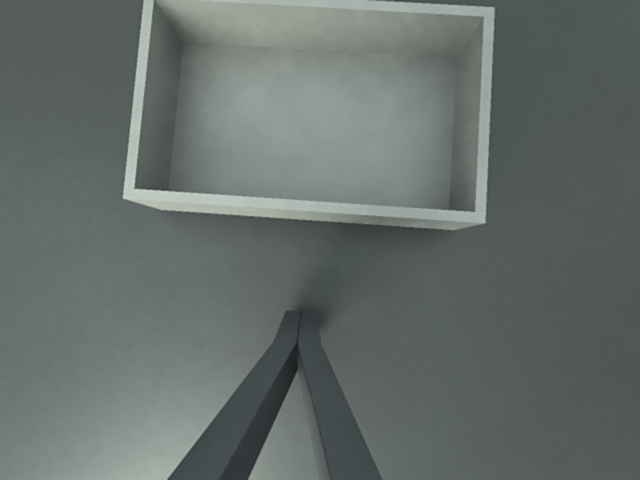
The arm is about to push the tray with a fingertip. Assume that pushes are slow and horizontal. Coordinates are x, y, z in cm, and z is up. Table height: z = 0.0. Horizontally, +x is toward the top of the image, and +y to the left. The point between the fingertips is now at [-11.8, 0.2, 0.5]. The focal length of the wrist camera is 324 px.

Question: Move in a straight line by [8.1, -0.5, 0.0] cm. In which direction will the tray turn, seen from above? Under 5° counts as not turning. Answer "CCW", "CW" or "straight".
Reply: straight

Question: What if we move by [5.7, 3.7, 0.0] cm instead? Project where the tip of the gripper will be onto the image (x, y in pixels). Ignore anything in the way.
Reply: [222, 199]
